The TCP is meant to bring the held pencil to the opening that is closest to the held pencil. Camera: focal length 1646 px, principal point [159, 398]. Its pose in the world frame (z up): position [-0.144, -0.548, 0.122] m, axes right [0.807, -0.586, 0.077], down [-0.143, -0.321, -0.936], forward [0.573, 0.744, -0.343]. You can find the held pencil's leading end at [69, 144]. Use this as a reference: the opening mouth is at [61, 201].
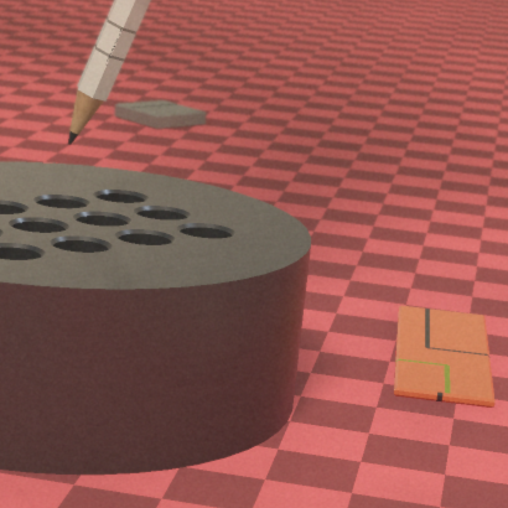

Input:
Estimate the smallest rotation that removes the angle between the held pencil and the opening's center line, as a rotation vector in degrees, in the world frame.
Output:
[-15, -14, 0]
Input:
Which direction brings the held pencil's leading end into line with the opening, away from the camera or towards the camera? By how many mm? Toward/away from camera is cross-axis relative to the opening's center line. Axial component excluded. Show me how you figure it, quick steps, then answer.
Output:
Bottom at [69, 144], opening at [61, 201]
Gap along the axis ≈ 12.8 mm
Pushed straight in, it lands at [65, 201]
Its miss has a component of 0.2 px towards the camera
Scale that way ≈ 1.07 px/mm
Offset = 0.2 / 1.07 = 0.2 mm
So: 0.2 mm away
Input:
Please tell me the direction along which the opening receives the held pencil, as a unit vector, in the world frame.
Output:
[0.00, 0.00, -1.00]
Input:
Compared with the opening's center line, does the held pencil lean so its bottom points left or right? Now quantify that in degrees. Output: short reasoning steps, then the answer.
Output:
Bottom at [69, 144]
30 mm back along its center line: [124, 18]
If it were straight, that would be at [77, 4]
The difference has a component of 47.9 px right
At about 4.75 px/mm, that's 47.9 / 4.75 = 10.1 mm
Its rear end leans asin(10.1 / 30) = 20° that way, so its bottom points left
So: 20° left
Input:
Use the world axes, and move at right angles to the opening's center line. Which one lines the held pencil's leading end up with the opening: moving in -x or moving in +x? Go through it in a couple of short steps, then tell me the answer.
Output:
Move right ≈ -0.9 mm, along [0.83, -0.55, 0.00]
Move away from the camera ≈ 0.2 mm, along [0.55, 0.83, 0.00]
x: -0.9 × 0.83 + 0.2 × 0.55 = -0.6 mm
So: -x
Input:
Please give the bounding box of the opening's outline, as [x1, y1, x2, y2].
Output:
[36, 195, 87, 207]
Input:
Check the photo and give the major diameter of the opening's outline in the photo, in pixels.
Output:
50
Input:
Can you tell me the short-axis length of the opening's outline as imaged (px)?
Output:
12
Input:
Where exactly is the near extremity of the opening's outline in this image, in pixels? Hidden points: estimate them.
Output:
[61, 207]
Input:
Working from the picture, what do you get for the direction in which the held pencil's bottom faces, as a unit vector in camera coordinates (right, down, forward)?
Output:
[-0.41, 0.83, 0.38]
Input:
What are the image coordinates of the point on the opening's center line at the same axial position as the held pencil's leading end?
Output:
[65, 144]
